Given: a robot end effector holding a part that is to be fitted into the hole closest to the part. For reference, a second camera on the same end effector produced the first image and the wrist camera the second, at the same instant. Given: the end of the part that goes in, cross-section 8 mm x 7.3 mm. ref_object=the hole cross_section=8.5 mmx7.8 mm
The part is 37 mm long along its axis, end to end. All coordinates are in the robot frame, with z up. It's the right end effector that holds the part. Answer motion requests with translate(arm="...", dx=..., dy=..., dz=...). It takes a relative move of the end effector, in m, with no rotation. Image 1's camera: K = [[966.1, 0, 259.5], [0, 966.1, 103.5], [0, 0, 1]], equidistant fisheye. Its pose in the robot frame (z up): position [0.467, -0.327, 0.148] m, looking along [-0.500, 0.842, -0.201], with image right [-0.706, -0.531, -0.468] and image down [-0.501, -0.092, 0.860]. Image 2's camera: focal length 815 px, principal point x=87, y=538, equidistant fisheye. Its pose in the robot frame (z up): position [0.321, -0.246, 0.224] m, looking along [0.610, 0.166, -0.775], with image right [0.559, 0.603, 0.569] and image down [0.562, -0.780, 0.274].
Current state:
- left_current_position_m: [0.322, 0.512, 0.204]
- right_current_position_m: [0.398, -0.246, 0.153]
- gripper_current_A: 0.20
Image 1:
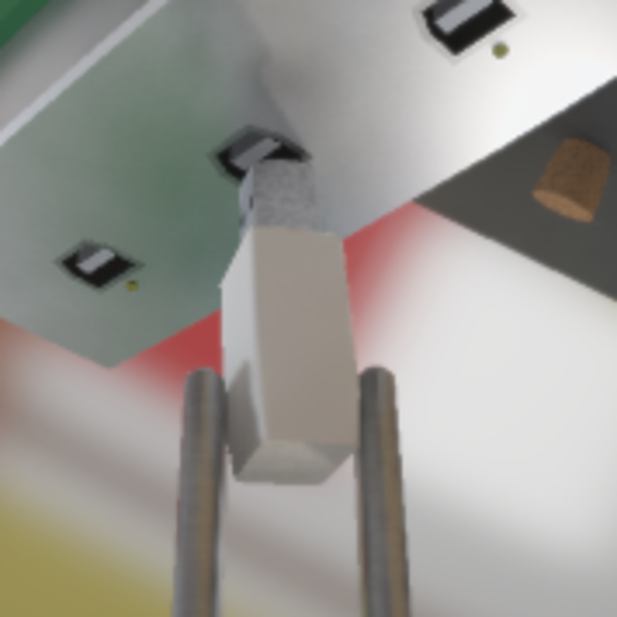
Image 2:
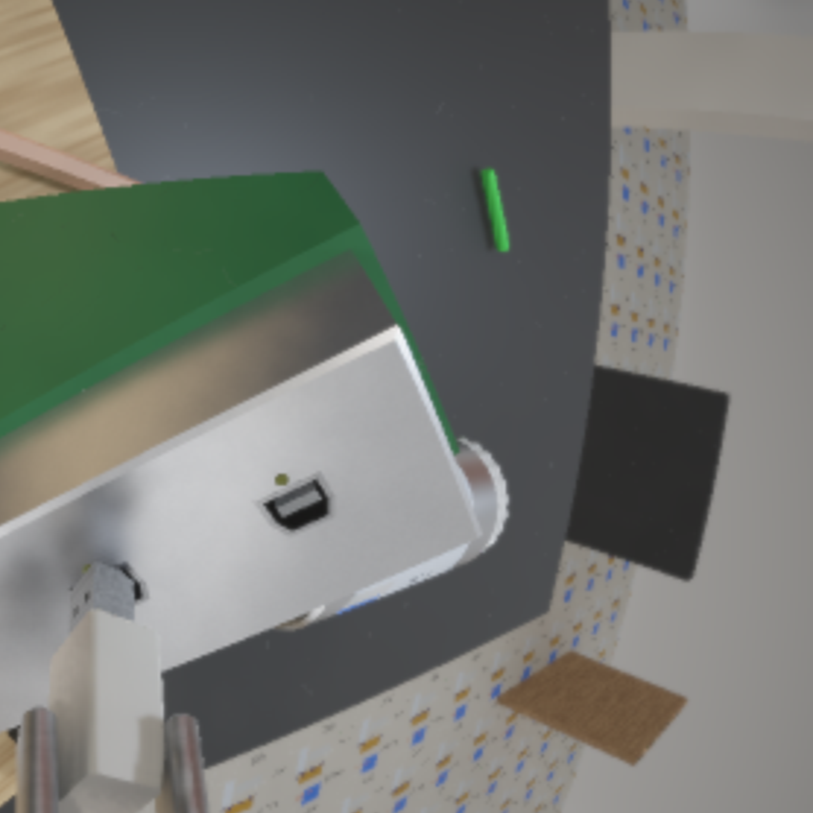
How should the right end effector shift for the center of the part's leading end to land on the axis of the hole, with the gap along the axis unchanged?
translate(arm="right", dx=0.003, dy=0.000, dz=0.000)

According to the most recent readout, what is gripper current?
0.20 A
